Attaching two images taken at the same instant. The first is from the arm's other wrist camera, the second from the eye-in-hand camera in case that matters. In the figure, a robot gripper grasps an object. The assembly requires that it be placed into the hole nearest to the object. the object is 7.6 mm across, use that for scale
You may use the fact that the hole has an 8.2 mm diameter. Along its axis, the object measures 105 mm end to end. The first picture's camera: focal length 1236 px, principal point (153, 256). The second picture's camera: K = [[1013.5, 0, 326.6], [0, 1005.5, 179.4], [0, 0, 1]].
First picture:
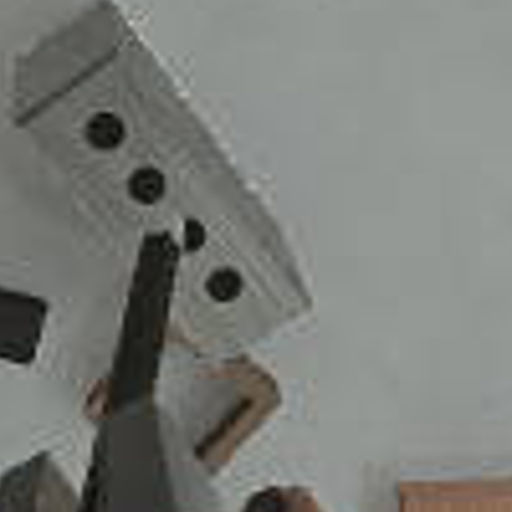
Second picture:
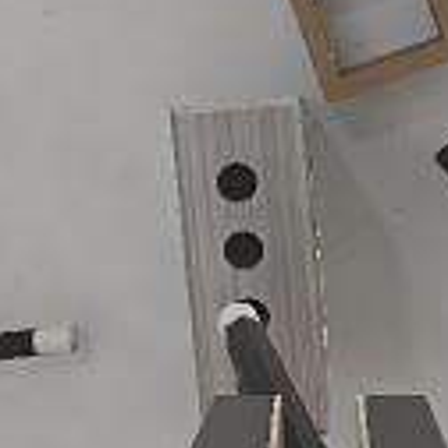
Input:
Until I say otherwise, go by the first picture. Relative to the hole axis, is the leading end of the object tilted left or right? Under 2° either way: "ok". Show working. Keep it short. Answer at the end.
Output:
Leading end at (165, 222)
50 mm back along its center line: (135, 366)
If it were straight, that would be at (194, 347)
The difference has a component of 61.7 px left
At about 6.48 px/mm, that's 61.7 / 6.48 = 9.5 mm
Its rear end leans asin(9.5 / 50) = 11° that way, so its leading end points right
Final answer: Right
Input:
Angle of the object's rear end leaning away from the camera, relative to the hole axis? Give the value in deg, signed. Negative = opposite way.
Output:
2
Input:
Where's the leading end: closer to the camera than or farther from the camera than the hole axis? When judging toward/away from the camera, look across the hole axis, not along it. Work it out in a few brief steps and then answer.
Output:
The first picture: leading end at (165, 222), hole at (146, 185)
The second picture: leading end at (237, 321), hole at (250, 318)
Let g be the gap along the axis, d the offset away from the first picture's camera, and s the offset to the right in the first picture
s ≈ 1.9 mm
In the first picture it looks 7.6 mm out along the axis: 0.36 g + 0.93 d - 0.01 s = 7.6
In the second picture it looks 1.3 mm out along the axis: 0.22 g - 0.98 d + 0.02 s = 1.3
Solving: g = 15.5 mm, d = 2.2 mm
Final answer: Farther
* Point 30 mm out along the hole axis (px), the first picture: (159, 245)
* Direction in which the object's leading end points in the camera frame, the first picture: [0.10, -0.47, 0.88]
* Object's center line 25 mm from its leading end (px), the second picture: (253, 357)
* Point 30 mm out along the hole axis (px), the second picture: (237, 354)
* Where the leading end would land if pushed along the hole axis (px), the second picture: (244, 305)
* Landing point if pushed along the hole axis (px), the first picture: (158, 193)
